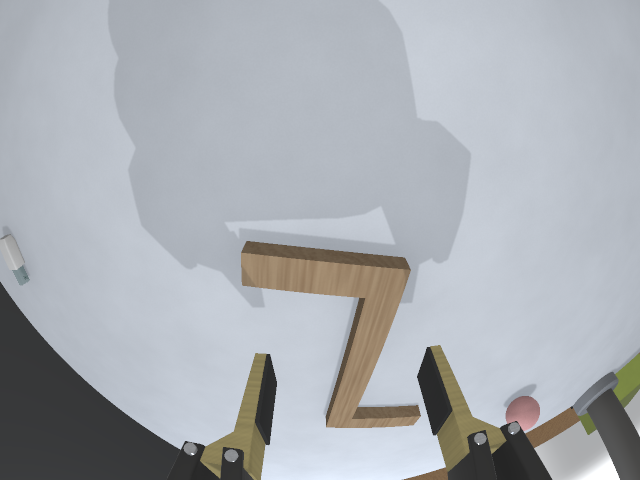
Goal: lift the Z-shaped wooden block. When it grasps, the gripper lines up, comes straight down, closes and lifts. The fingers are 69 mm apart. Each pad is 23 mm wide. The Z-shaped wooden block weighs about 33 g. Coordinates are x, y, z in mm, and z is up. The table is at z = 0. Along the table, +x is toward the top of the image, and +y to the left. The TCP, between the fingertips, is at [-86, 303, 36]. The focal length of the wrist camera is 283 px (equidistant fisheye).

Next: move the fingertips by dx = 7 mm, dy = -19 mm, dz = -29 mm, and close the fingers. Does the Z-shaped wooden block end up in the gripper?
Yes.

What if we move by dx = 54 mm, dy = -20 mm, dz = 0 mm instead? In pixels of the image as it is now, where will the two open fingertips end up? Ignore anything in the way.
[315, 274] and [494, 265]
